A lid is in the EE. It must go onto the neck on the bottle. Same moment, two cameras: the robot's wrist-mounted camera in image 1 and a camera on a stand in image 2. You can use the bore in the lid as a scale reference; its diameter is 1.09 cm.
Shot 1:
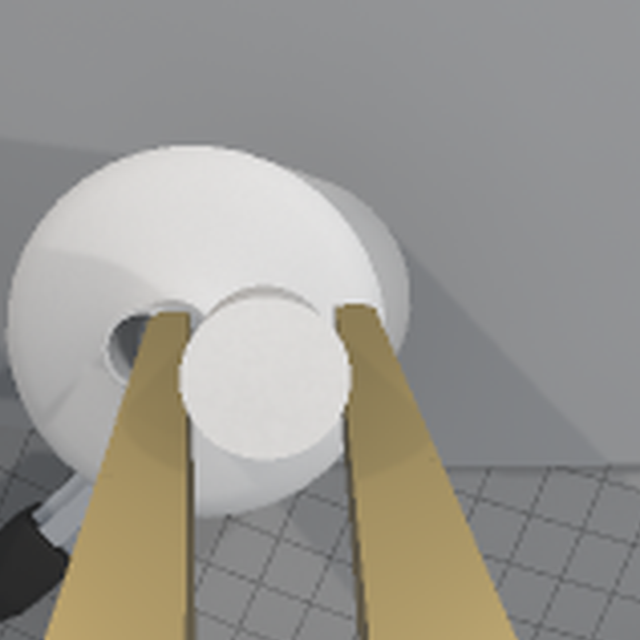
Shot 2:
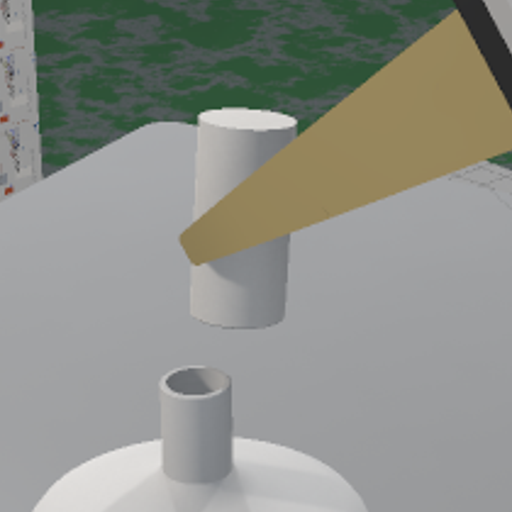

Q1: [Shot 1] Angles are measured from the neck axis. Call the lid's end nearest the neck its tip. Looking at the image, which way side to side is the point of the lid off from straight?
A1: Left
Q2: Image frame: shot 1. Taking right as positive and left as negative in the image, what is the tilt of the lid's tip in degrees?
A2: -9°
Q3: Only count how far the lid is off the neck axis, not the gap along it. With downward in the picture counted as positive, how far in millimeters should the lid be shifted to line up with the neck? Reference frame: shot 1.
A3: +0.9 mm
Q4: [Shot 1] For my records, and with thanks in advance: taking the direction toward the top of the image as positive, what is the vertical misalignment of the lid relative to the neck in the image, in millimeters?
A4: +0.9 mm
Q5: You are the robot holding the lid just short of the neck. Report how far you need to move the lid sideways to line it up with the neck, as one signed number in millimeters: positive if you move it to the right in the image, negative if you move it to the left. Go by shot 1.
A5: -14.3 mm
